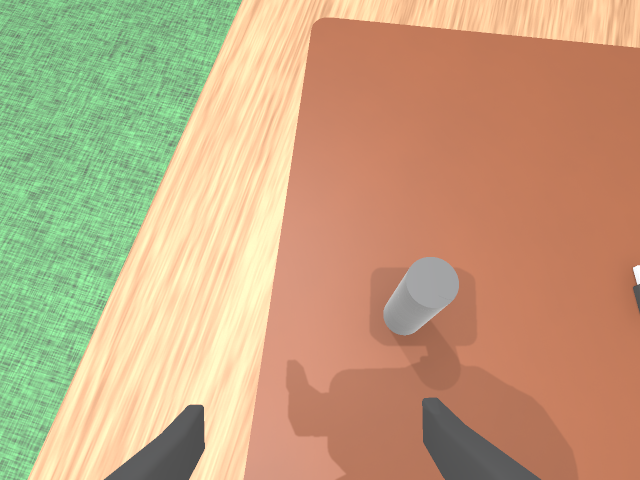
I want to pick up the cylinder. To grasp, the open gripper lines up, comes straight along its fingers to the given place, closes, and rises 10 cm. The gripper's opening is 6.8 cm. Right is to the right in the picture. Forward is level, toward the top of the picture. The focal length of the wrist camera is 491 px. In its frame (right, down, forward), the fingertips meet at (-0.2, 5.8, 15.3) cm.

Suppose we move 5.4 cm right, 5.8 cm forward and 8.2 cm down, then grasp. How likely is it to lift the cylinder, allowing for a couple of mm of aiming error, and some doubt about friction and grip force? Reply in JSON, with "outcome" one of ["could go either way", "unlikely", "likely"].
{"outcome": "likely"}
